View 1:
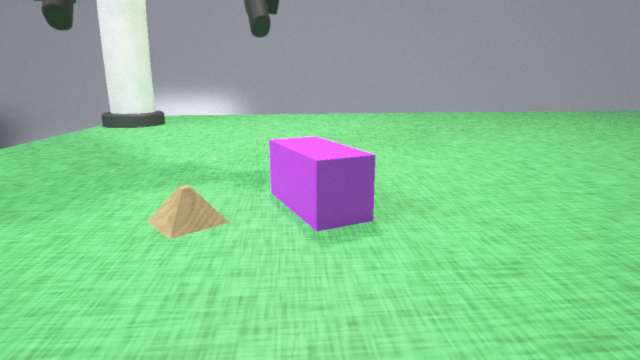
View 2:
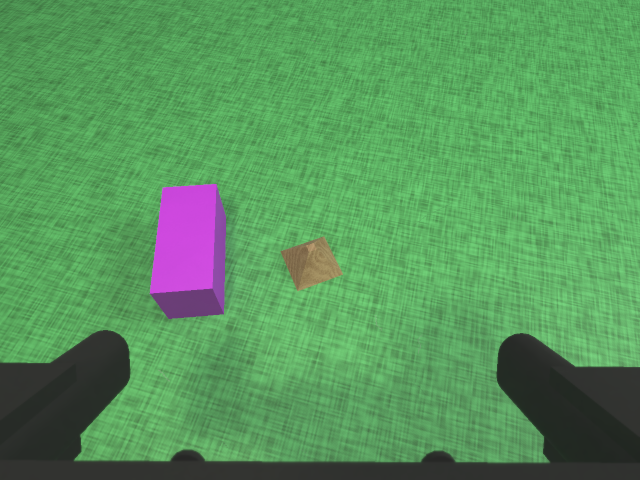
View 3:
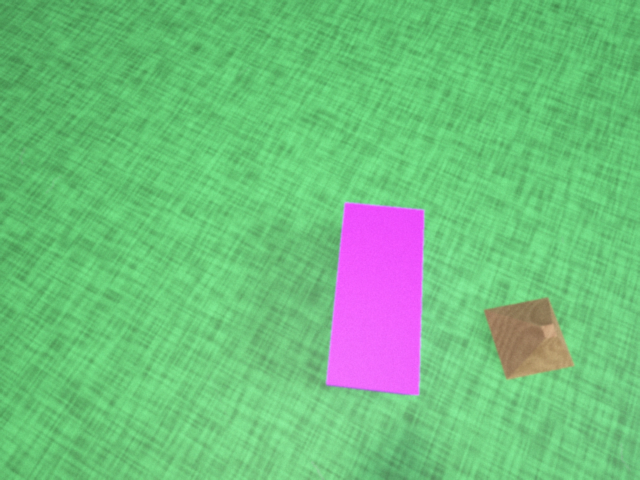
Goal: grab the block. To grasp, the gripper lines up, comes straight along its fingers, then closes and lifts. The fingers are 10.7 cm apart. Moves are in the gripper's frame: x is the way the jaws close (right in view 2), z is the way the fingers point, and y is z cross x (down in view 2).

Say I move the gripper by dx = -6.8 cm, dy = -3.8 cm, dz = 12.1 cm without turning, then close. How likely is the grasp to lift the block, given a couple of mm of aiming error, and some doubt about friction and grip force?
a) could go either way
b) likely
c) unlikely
b
